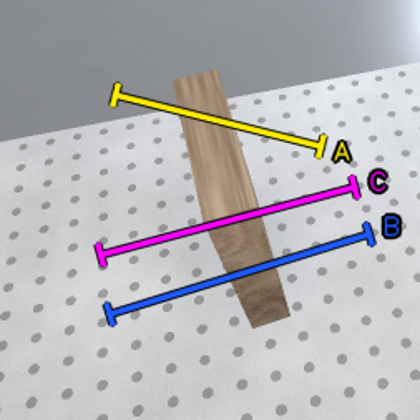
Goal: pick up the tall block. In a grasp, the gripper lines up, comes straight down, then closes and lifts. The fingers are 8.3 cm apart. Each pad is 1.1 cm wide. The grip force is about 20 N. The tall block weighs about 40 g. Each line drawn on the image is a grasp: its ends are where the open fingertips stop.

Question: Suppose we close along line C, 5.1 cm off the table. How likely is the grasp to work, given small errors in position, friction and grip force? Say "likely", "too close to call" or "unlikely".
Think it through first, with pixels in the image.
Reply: Open fingertips: [100, 254] and [354, 187]
Way in: clear.
The fingers overlap it by 2.6 cm from their tips.
Width at the pads: 1.5 cm
Once gripped, the pads press on it head-on.
Weight: about 40 g
Center of mass: [236, 207], 1.3 cm horizontally from the middle of where it's gripped
The pads can hold that.
Answer: likely
